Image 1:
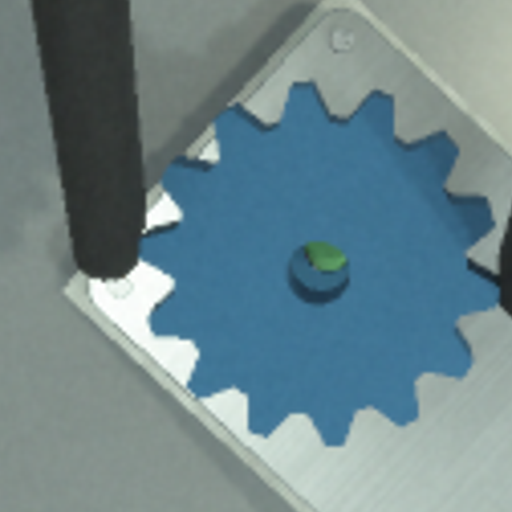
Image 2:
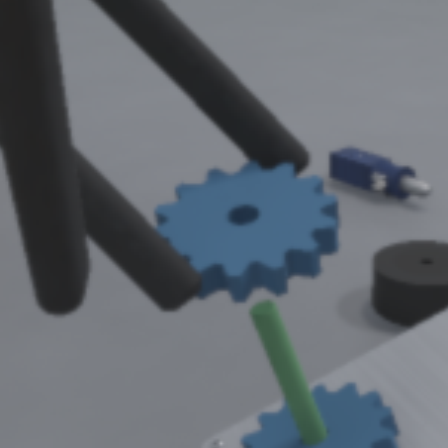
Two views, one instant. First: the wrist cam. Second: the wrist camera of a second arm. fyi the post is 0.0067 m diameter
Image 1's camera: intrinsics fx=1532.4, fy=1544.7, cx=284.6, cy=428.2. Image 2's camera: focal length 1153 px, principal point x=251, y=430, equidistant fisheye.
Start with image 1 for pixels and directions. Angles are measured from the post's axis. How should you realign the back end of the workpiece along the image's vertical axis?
Tilt it up
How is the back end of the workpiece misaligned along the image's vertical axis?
Tilted down
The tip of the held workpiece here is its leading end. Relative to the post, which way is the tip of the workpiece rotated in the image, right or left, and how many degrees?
Right, 2 degrees
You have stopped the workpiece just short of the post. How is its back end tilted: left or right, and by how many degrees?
Left, 2°
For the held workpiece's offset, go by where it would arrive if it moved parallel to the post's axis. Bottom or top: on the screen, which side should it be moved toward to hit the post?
top
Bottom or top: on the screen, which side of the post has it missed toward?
bottom
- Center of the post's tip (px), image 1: x=327, y=235
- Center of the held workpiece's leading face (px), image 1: x=321, y=259
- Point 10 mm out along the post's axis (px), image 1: x=327, y=231
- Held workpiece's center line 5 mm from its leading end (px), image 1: x=319, y=268
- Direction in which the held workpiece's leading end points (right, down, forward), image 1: [0.07, -0.31, 0.95]
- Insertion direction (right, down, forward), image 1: [0.03, -0.07, 1.00]
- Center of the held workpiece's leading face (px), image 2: x=247, y=241
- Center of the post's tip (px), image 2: x=262, y=307
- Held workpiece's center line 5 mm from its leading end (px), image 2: x=244, y=224
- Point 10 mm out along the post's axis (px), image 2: x=248, y=274
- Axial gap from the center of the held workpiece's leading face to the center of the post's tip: 19.6 mm
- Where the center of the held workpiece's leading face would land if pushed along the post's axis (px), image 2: x=275, y=309
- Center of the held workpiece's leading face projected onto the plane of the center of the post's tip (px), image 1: x=322, y=265
